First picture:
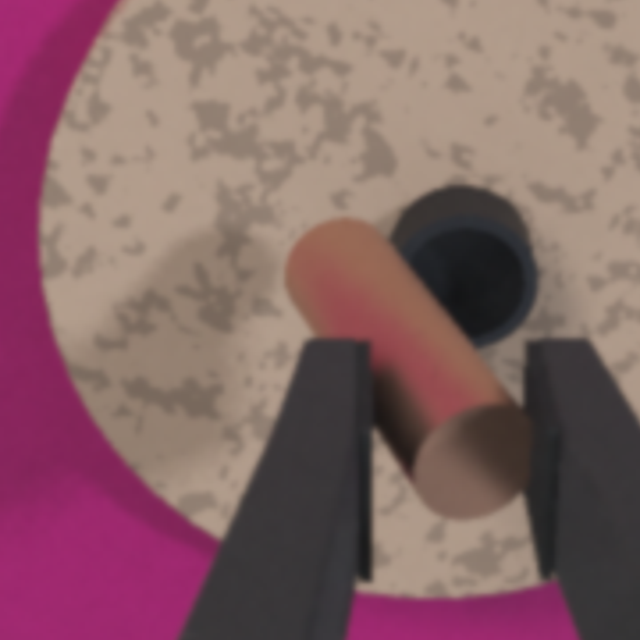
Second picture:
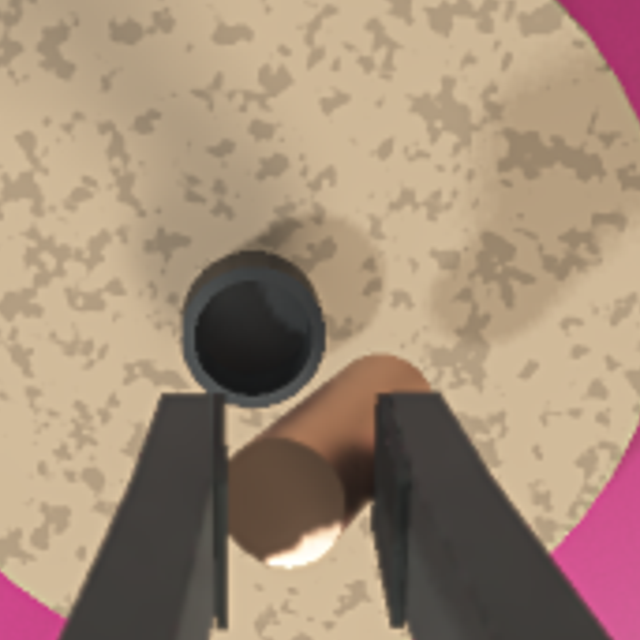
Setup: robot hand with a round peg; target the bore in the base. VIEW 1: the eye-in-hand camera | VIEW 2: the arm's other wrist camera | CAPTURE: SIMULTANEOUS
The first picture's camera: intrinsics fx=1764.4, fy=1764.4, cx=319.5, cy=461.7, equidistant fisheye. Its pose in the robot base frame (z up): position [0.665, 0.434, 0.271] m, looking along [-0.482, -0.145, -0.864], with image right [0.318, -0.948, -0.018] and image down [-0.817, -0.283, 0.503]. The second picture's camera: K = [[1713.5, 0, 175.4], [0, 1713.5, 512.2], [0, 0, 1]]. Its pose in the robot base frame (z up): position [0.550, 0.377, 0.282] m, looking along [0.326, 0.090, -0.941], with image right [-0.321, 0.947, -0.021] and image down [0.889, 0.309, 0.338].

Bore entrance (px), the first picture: [464, 284]
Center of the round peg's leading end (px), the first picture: [338, 269]
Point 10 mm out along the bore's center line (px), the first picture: [470, 323]
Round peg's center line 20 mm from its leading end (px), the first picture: [404, 360]
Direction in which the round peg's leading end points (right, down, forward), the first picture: [-0.30, -0.52, 0.80]
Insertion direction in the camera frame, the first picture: [0.02, -0.50, 0.86]
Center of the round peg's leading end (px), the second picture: [381, 407]
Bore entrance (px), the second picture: [253, 338]
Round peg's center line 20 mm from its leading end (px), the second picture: [334, 451]
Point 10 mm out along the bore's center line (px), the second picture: [255, 361]
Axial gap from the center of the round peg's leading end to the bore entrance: 8 mm
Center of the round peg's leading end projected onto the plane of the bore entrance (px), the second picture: [374, 386]
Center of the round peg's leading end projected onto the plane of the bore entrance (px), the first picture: [338, 237]

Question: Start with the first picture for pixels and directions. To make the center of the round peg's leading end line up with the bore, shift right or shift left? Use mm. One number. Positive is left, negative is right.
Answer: -13

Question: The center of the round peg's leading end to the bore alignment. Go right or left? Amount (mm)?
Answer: 13 mm right

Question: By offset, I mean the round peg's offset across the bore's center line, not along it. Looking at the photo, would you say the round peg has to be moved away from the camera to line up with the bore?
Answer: Yes

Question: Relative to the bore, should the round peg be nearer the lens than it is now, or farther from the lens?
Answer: Farther

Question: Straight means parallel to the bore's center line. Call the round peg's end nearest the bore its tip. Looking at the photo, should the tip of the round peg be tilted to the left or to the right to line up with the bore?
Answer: To the right.

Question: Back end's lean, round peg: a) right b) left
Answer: a

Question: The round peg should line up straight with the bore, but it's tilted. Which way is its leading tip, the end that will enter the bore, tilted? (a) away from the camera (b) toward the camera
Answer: b
